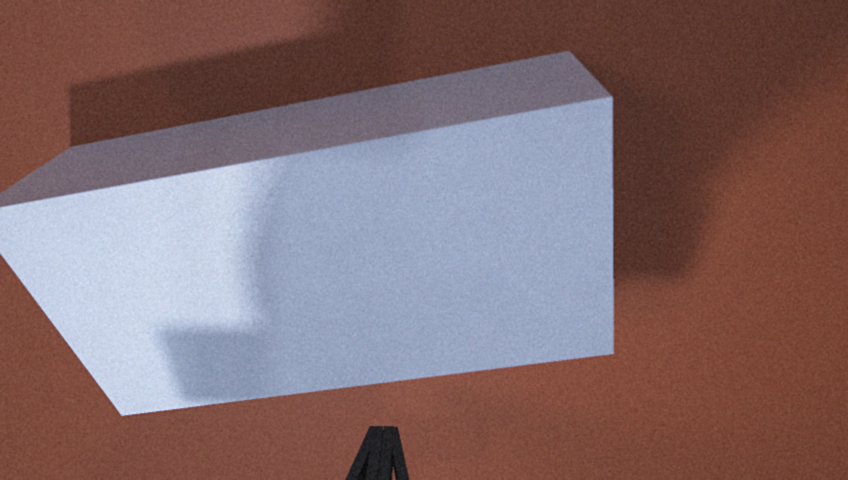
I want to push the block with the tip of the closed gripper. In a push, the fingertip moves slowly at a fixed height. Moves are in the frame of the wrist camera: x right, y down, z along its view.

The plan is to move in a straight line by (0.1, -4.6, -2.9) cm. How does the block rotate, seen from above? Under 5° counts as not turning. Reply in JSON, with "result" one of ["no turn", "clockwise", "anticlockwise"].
{"result": "anticlockwise"}

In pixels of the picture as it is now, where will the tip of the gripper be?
(375, 219)

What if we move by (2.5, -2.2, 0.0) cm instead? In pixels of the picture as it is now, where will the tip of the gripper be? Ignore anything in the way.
(496, 333)

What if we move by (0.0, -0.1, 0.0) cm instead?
(384, 427)
